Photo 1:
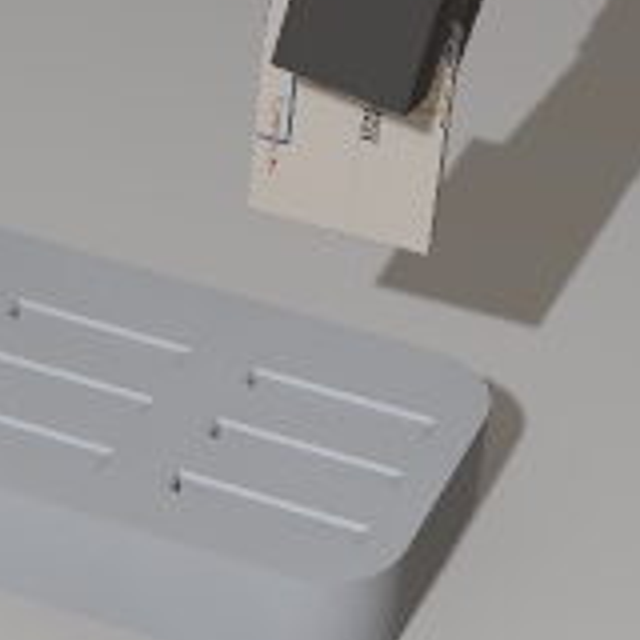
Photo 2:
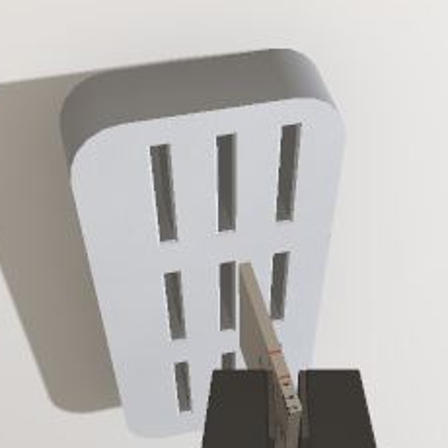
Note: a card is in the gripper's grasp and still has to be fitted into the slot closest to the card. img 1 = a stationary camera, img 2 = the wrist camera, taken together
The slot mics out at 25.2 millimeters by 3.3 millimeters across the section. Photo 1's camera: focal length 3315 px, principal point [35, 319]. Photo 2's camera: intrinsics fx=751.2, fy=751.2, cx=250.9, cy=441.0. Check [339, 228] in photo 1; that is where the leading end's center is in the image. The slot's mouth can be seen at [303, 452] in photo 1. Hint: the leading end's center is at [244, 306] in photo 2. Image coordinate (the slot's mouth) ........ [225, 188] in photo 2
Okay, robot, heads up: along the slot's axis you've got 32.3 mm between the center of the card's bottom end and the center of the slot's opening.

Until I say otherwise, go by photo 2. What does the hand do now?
Move the card 4.2 mm to the right and 1.1 mm away from the viewer. Then push it straight in.
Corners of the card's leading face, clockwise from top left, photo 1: [253, 201], [432, 248], [427, 256], [247, 209]
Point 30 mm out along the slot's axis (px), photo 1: [325, 260]
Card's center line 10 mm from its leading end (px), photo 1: [347, 160]
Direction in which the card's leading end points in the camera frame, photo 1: [-0.05, 0.83, 0.55]
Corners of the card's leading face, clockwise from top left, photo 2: [238, 263], [249, 260], [249, 344], [239, 346]
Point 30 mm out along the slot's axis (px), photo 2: [263, 293]
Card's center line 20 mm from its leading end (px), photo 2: [273, 391]
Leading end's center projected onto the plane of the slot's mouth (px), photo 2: [205, 191]
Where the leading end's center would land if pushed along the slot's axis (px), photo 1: [315, 435]
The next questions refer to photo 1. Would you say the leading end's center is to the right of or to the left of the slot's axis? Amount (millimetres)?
1.3 mm right
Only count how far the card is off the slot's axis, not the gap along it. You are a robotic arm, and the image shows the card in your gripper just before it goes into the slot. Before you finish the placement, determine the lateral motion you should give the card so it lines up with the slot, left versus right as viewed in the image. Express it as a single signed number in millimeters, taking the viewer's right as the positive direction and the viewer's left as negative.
-1.3 mm
